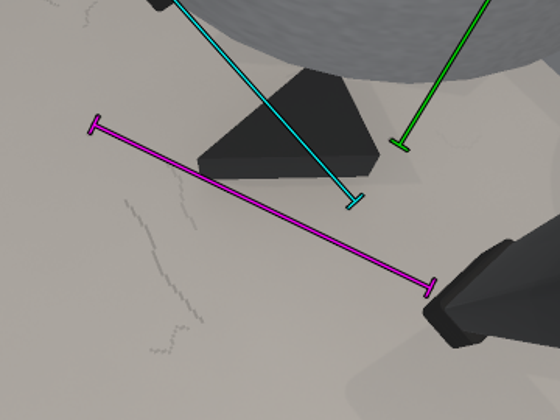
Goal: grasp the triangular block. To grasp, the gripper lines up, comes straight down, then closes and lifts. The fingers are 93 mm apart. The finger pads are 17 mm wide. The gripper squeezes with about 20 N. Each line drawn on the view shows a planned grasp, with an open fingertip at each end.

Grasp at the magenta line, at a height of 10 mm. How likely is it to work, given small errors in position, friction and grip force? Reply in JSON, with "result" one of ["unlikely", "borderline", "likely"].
{"result": "likely"}
